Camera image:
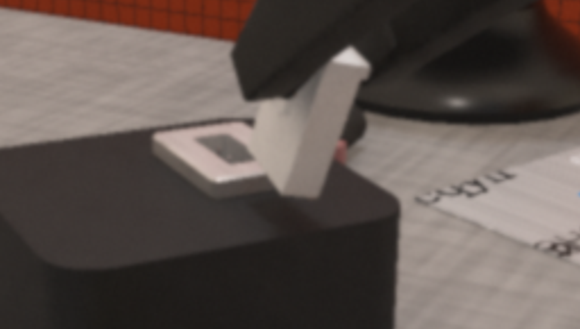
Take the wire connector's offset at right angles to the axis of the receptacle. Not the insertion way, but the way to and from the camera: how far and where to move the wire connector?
18.9 mm farther from the camera
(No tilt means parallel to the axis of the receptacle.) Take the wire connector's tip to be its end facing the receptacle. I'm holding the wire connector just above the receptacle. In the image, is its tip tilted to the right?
No
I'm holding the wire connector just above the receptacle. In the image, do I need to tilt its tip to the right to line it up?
Yes
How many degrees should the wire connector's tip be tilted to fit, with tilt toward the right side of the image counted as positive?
16.7°
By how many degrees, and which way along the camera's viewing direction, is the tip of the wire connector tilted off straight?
5.0° away from the camera
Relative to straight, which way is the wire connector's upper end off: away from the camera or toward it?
Its upper end is off toward the camera.
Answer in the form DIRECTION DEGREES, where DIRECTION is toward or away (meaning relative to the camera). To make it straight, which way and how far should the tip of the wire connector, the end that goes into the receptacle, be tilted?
toward 5.0
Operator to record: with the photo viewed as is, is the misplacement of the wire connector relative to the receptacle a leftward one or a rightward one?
Rightward
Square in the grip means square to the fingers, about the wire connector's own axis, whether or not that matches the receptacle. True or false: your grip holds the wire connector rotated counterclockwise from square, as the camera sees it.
False
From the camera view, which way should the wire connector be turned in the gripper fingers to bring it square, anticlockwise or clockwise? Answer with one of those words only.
anticlockwise
